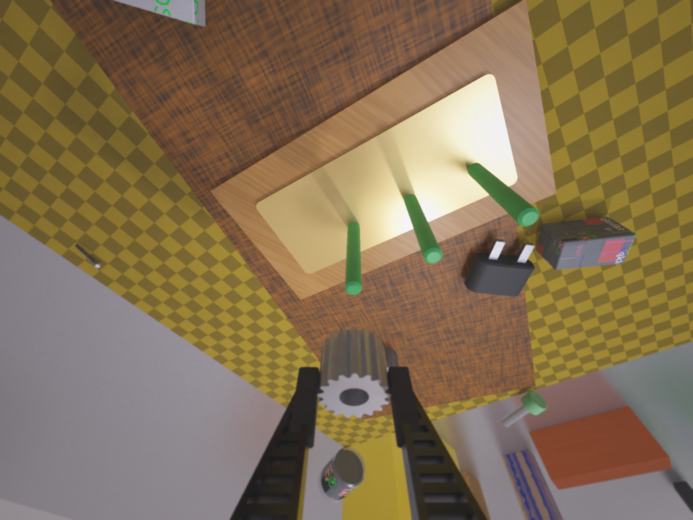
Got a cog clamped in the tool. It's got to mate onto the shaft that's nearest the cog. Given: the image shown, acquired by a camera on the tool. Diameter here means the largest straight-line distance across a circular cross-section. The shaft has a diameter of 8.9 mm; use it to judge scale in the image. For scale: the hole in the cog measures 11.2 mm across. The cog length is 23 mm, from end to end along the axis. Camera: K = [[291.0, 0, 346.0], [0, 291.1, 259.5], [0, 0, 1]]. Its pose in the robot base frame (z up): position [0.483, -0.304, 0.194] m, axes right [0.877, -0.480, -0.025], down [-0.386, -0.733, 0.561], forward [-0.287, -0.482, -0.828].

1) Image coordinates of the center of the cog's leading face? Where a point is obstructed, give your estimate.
(352, 348)
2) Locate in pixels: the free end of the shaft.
(353, 289)
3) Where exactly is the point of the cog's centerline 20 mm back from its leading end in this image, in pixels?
(353, 390)
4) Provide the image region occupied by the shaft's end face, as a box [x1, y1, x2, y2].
[347, 285, 359, 294]
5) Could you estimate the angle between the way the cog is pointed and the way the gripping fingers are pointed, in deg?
0°
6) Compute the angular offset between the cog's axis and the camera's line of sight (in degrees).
49°
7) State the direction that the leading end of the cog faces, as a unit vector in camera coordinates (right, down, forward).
[0.00, -0.53, 0.85]
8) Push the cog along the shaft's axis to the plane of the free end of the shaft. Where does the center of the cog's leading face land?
(353, 299)
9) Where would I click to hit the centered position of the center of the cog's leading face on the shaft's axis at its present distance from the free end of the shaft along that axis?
(352, 338)
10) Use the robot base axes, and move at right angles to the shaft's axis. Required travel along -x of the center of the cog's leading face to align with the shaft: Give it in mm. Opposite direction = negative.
-3.2
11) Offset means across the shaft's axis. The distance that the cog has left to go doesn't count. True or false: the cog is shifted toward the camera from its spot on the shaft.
False
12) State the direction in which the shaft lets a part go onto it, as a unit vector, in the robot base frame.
[0.00, 0.00, -1.00]
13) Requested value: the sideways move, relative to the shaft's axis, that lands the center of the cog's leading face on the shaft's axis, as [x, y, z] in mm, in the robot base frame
[3.2, 5.9, 0.0]
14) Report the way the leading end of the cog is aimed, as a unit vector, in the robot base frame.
[-0.04, -0.02, -1.00]
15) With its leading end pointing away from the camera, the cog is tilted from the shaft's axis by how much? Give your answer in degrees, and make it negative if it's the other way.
2
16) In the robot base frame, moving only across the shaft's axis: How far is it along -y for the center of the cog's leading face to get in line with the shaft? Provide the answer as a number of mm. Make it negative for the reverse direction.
-5.9
